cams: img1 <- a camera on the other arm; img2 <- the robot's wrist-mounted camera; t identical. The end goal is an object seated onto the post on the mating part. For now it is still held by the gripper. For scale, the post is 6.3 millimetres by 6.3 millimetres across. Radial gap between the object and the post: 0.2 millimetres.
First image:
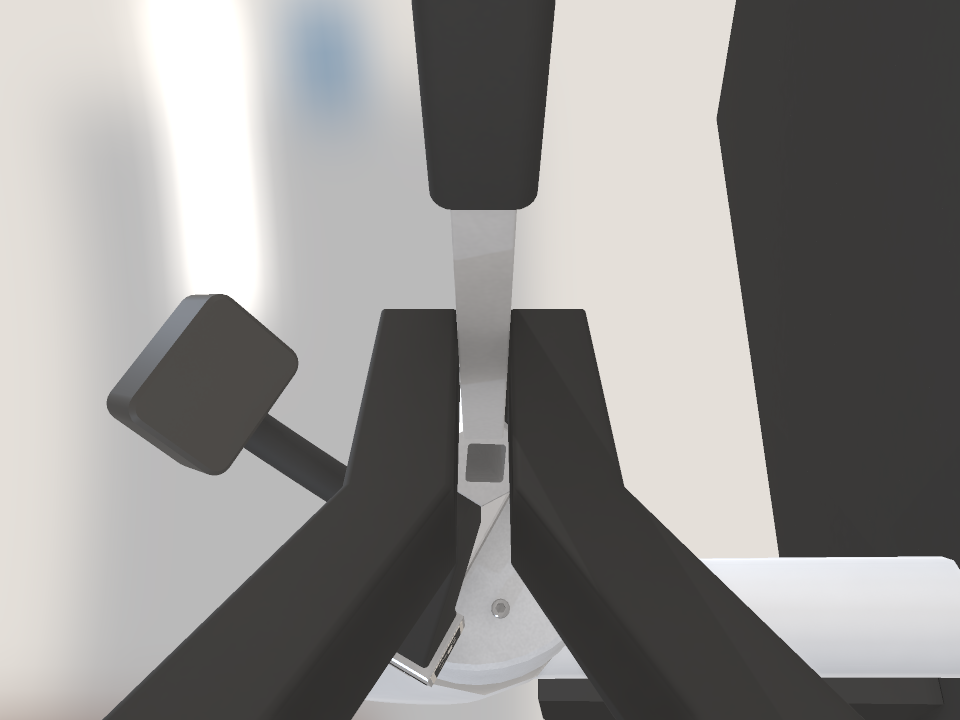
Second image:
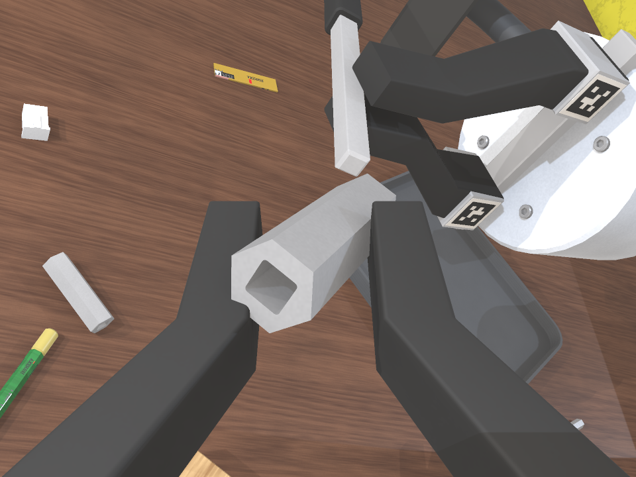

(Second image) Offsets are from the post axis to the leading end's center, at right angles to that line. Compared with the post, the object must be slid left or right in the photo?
Left

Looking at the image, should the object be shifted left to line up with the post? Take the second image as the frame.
Yes

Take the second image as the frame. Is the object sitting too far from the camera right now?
Yes

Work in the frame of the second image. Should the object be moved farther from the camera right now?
No

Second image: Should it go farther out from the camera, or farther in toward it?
Farther in toward the camera, 2.0 mm.

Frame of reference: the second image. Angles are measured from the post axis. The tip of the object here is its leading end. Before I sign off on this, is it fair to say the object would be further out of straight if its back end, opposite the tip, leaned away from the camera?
No

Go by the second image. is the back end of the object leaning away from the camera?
no

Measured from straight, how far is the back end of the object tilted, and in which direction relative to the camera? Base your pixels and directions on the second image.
30.0°, toward the camera

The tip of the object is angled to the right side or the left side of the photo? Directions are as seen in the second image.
It is angled to the right side.

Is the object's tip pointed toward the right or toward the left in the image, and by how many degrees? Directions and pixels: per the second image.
Toward the right, 18.7°

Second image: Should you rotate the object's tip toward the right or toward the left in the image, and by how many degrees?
Toward the left, 18.7°
